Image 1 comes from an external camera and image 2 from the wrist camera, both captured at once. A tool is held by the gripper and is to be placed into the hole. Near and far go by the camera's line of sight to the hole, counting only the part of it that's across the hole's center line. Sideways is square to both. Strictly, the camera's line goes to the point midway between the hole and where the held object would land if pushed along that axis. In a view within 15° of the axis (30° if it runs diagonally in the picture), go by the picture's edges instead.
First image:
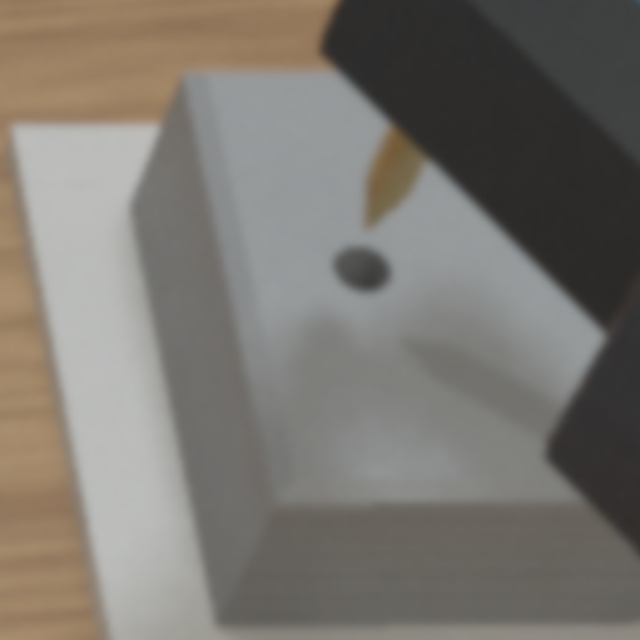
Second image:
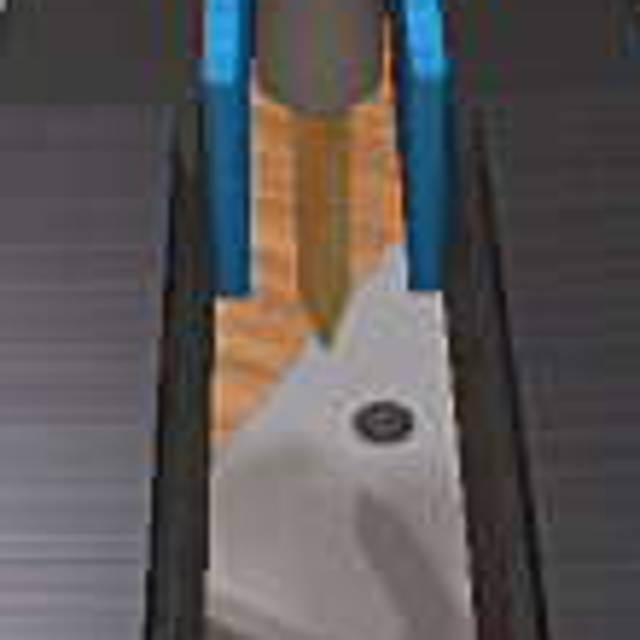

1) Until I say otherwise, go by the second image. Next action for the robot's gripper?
Move the tool 5.3 mm to the right and 1.5 mm away from the viewer. Then slide it straight in.
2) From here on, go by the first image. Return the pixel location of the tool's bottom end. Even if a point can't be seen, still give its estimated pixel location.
(366,228)
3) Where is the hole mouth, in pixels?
(362,269)
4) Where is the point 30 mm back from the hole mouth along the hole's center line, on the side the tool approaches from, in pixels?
(455,75)
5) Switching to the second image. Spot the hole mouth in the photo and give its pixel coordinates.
(383,423)
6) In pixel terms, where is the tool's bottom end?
(326,349)
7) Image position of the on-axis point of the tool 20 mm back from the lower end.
(322,181)
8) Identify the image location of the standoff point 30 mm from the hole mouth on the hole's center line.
(384,184)
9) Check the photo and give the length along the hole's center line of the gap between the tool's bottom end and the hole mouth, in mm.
11.7 mm
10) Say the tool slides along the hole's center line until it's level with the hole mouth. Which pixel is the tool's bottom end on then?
(328,435)
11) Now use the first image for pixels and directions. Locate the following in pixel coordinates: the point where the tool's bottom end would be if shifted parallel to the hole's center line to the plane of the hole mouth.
(332,301)
